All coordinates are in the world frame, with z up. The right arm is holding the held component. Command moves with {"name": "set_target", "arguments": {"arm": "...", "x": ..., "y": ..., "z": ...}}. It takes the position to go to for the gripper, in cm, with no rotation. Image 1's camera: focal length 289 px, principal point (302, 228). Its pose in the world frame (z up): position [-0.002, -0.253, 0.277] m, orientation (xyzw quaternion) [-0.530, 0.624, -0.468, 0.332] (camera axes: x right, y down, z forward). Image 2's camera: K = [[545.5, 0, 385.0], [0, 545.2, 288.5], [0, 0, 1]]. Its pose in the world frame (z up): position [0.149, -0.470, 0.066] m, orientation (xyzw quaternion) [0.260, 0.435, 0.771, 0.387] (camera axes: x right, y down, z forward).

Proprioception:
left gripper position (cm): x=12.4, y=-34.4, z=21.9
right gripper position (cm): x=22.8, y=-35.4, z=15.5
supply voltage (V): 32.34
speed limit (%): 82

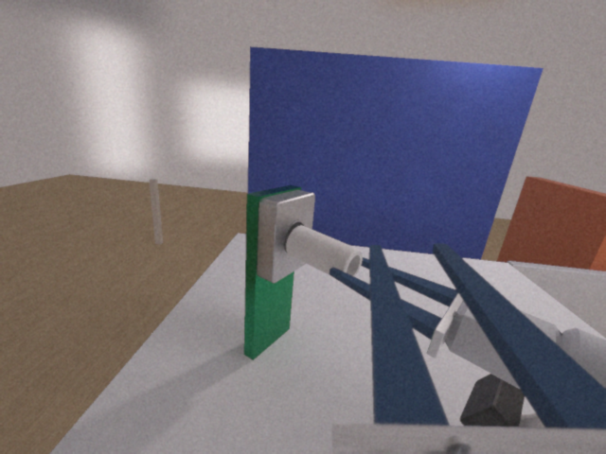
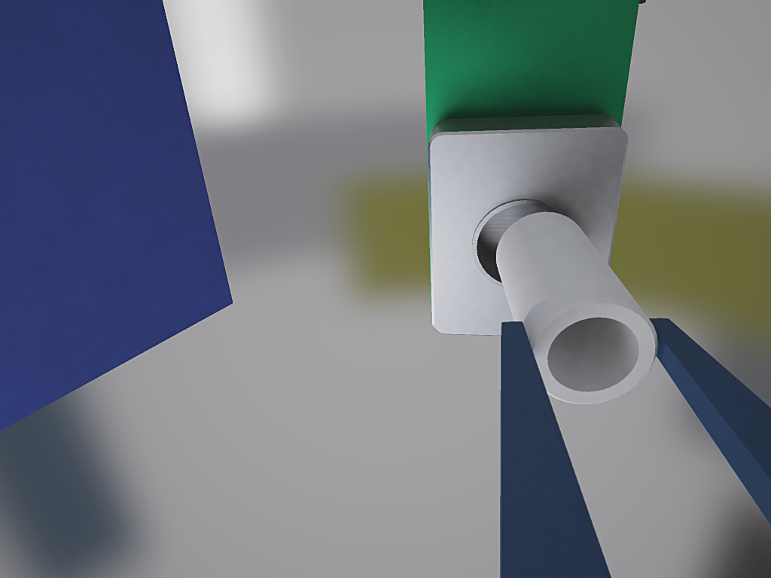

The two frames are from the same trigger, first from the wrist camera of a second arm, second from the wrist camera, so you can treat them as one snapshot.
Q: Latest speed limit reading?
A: 82%
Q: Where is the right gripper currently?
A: x=22.8, y=-35.4, z=15.5
